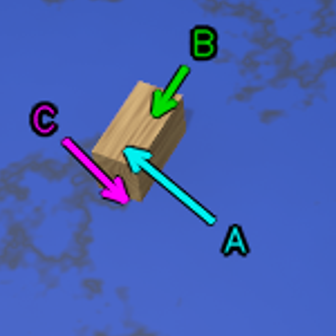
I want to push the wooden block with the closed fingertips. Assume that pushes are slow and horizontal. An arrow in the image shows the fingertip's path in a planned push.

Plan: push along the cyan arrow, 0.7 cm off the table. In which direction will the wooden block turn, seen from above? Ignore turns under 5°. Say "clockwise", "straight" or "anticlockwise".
clockwise
